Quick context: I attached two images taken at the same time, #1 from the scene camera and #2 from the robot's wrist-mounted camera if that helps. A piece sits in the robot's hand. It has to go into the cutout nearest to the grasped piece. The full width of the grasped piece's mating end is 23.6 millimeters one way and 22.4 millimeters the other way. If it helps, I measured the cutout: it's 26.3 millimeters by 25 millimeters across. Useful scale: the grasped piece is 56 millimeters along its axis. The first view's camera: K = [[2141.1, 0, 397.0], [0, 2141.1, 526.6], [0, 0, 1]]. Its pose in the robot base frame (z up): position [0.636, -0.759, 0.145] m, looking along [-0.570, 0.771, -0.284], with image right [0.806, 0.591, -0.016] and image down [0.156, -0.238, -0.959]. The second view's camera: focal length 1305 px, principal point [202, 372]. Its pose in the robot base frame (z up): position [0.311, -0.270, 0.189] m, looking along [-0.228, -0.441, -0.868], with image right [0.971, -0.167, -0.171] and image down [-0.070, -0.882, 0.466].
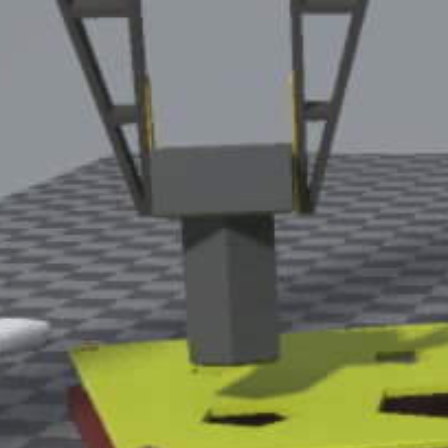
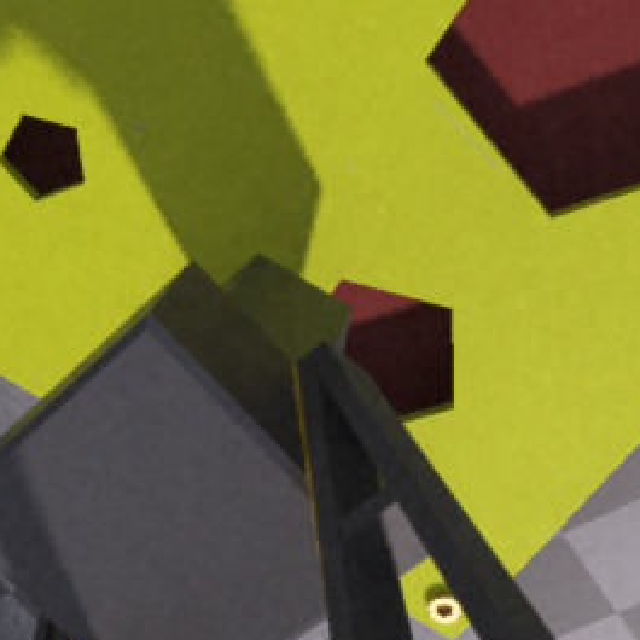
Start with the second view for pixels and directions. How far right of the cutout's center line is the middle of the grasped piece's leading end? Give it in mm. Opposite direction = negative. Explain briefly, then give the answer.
Tip at [273, 335], cutout at [375, 360]
Gap along the axis ≈ 10.2 mm
Pushed straight in, it lands at [281, 304]
Its miss has a component of 103.0 px left
Scale that way ≈ 6.9 px/mm
Offset = 103.0 / 6.9 = 14.9 mm
Answer: -14.9
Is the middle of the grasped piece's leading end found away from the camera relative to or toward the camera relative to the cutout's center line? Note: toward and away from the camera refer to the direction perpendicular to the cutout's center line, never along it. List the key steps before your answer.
The second view: tip at [273, 335], cutout at [375, 360]
The first view: tip at [236, 363], cutout at [248, 415]
Let g be the gap along the axis, d the offset away from the second view's camera, and s the offset to the right in the second view
s ≈ -14.9 mm
In the second view it looks -1.9 mm out along the axis: 0.46 g + 0.88 d + 0.07 s = -1.9
In the first view it looks 13.6 mm out along the axis: 0.97 g - 0.12 d - 0.2 s = 13.6
Solving: g = 10.2 mm, d = -6.3 mm
Answer: toward
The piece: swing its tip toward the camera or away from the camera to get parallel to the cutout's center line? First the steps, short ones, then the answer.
Tip at [273, 335]
50 mm back along its center line: [169, 515]
If it were straight, that would be at [214, 545]
The difference has a component of 18.8 px toward the camera
At about 7.78 px/mm, that's 18.8 / 7.78 = 2.4 mm
Its tail end leans asin(2.4 / 50) = 3° that way, so its tip points away from the camera
Answer: toward
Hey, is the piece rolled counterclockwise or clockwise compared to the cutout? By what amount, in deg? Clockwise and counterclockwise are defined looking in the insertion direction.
clockwise, 13°
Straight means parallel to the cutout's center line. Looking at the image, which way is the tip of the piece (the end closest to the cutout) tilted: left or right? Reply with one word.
right
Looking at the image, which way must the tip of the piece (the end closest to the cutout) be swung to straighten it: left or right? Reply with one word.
left
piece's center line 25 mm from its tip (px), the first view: [231, 266]
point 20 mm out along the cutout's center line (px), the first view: [245, 337]
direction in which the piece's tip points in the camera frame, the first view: [0.04, 0.98, 0.18]
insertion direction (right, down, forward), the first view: [0.02, 0.96, 0.28]
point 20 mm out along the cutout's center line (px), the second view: [367, 429]
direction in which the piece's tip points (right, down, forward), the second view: [0.26, -0.40, 0.88]
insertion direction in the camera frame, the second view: [0.17, -0.47, 0.87]
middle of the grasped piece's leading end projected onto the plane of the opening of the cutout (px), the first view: [237, 401]
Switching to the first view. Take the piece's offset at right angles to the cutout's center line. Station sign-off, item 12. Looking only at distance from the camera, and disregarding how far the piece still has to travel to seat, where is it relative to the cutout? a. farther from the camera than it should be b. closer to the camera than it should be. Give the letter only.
a
